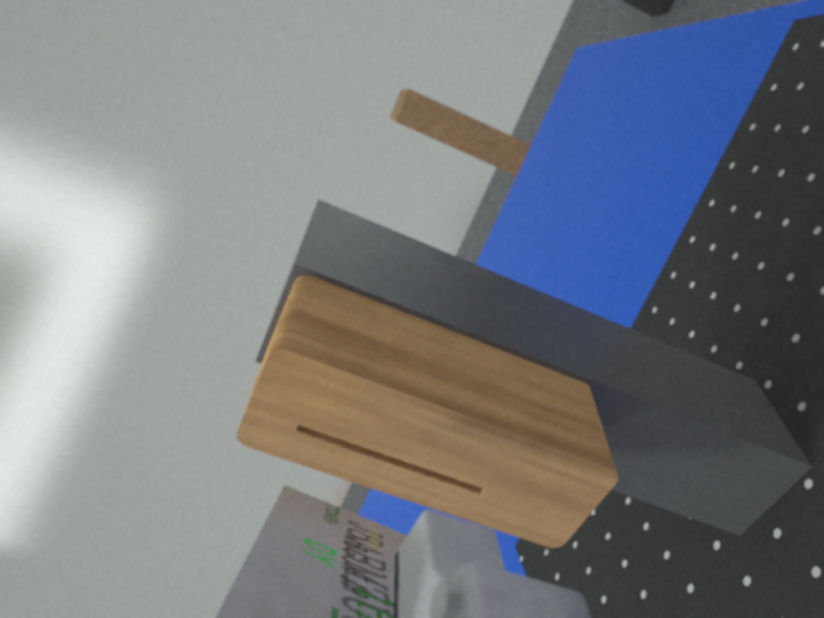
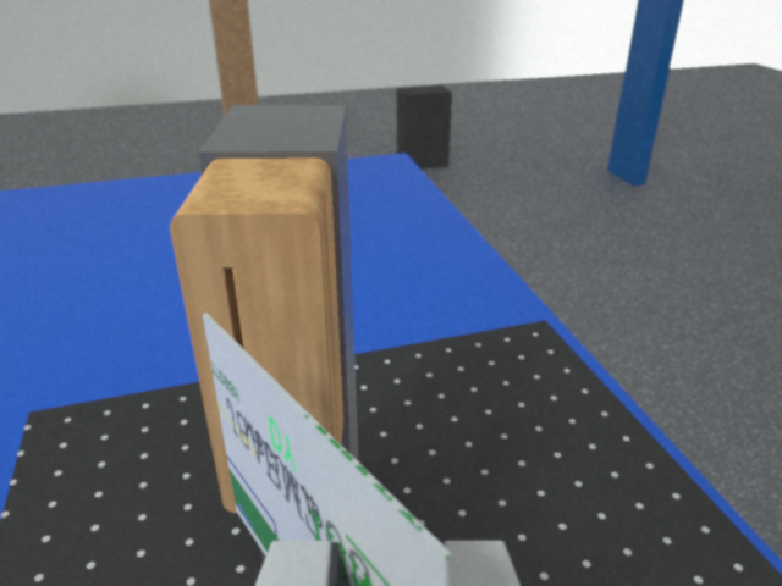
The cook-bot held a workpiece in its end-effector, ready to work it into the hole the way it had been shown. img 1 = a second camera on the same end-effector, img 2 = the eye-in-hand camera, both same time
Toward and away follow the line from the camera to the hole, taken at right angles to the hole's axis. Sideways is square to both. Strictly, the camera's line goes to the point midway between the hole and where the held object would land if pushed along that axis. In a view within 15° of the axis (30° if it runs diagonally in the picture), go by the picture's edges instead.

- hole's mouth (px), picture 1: [392, 461]
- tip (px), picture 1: [385, 528]
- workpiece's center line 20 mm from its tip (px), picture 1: [389, 554]
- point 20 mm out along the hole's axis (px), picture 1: [388, 517]
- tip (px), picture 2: [222, 417]
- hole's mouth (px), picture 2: [241, 359]
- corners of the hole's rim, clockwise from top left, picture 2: [223, 269], [232, 269], [256, 436], [248, 436]
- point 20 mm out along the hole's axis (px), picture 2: [225, 409]
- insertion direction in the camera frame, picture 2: [-0.01, -0.51, 0.86]
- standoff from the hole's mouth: 24 mm
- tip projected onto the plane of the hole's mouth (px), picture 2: [241, 357]
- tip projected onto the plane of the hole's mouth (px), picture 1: [390, 460]

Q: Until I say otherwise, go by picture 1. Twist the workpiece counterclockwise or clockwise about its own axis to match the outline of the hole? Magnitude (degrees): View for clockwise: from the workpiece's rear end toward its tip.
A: 0°

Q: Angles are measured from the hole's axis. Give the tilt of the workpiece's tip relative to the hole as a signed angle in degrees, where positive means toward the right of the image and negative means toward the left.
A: -3°

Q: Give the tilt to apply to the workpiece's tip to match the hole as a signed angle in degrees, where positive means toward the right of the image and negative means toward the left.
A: +3°

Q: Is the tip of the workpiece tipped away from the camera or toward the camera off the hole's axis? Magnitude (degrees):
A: away, 34°

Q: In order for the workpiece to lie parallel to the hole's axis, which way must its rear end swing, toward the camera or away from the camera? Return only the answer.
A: away

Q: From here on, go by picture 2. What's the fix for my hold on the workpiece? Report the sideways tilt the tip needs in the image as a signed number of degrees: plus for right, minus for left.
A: 27°

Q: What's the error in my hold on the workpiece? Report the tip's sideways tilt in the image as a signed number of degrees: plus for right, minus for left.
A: -27°
